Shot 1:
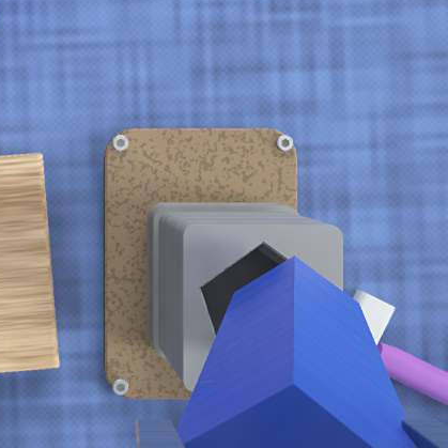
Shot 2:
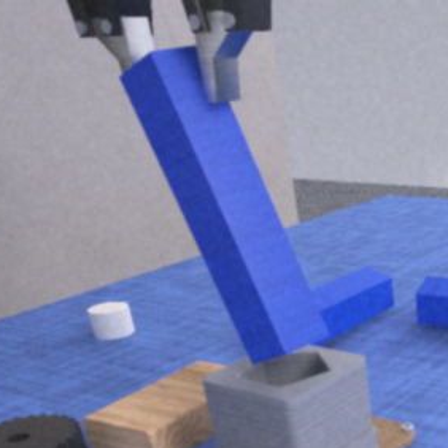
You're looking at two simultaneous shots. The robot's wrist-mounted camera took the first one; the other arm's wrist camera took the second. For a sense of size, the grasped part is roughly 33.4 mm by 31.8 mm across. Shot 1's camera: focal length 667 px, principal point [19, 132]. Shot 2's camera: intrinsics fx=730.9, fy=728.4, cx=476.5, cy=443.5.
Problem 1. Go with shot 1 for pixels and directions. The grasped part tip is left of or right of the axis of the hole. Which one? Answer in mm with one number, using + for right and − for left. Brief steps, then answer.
Tip at [294, 316], hole at [263, 308]
Gap along the axis ≈ 9.3 mm
Pushed straight in, it lands at [282, 307]
Its miss has a component of 18.9 px right
Scale that way ≈ 3.3 px/mm
Offset = 18.9 / 3.3 = 5.7 mm
Final answer: 5.7
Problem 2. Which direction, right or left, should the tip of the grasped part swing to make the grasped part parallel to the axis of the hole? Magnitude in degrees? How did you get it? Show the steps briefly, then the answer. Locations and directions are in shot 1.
Tip at [294, 316]
50 mm back along its center line: [294, 370]
If it were straight, that would be at [391, 381]
The difference has a component of 88.2 px left
At about 4.61 px/mm, that's 88.2 / 4.61 = 19.1 mm
Its rear end leans asin(19.1 / 50) = 22° that way, so its tip points right
Final answer: left, 22 deg
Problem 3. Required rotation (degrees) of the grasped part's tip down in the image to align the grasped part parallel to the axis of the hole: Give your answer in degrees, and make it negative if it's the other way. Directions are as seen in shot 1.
-1
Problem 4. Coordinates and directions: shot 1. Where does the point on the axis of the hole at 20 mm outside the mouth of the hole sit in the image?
[289, 328]
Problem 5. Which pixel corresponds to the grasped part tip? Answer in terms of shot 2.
[293, 348]
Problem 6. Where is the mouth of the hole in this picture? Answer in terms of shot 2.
[285, 367]
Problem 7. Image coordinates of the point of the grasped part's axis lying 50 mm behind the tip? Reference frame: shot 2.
[240, 229]
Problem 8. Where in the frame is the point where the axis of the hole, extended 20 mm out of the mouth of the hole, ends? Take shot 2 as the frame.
[278, 322]
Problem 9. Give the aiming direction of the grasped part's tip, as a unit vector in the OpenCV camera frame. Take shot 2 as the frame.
[0.35, 0.90, 0.27]
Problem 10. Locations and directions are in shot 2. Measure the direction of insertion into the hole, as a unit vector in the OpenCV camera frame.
[0.02, 0.88, 0.48]
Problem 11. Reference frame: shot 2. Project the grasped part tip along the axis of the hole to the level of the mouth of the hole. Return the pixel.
[296, 369]
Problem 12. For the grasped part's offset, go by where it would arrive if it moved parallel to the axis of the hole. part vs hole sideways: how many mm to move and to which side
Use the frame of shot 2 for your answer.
4.2 mm, left
